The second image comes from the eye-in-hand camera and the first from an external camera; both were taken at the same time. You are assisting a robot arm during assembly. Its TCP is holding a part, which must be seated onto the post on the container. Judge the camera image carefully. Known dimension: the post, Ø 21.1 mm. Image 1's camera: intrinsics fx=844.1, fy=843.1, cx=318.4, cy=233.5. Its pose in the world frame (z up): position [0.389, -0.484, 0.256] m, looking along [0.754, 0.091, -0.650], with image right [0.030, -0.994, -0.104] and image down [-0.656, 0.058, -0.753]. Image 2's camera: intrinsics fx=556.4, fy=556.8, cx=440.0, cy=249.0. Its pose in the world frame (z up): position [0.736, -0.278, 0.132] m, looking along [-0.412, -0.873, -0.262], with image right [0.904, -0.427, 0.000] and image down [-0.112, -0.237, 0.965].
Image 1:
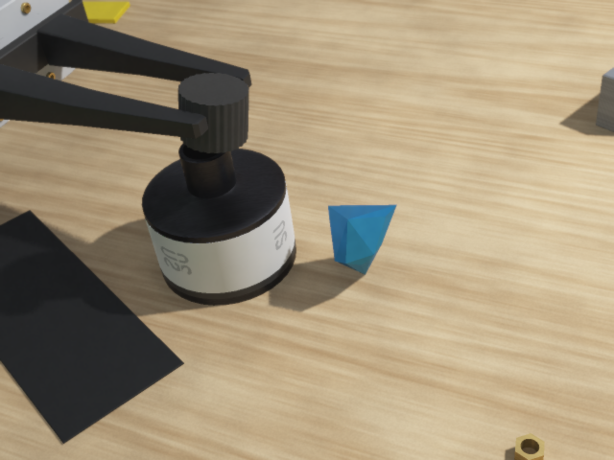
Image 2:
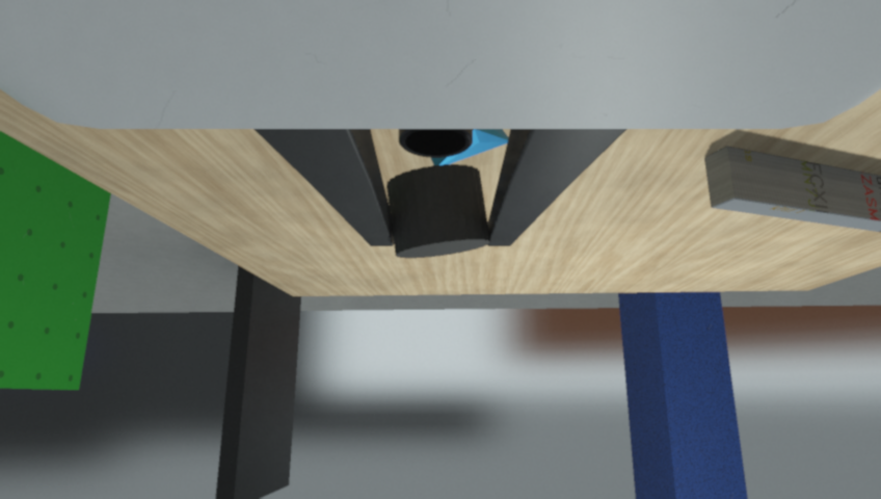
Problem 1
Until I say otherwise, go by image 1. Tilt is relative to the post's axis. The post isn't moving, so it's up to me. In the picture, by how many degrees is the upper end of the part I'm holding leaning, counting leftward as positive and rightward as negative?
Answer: -11°

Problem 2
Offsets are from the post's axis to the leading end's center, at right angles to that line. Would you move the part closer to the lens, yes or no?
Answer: No

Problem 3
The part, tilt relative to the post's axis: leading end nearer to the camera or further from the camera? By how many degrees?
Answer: 2° nearer

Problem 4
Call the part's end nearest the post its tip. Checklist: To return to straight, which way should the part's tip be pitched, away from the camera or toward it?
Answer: The tip should be pitched 2° away from the camera.

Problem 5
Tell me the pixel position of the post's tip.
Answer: (203,147)

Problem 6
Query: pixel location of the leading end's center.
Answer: (213,135)

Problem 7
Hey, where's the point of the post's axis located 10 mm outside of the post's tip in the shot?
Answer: (198,126)

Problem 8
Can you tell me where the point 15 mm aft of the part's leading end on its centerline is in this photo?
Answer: (213,102)

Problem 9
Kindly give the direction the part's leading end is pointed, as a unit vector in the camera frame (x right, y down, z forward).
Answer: [-0.07, 0.80, 0.60]

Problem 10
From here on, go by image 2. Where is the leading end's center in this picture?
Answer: (433,179)

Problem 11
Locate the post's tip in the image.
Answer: (435,142)

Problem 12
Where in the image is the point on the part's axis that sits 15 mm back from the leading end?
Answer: (440,229)

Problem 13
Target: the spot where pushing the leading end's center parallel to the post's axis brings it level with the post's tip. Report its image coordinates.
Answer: (433,154)

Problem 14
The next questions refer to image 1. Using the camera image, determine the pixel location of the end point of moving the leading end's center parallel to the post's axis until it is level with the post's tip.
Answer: (217,151)

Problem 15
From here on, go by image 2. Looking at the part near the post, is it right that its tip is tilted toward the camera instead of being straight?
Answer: Yes

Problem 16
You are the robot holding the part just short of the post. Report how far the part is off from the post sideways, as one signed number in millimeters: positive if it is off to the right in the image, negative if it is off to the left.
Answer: -0.7 mm
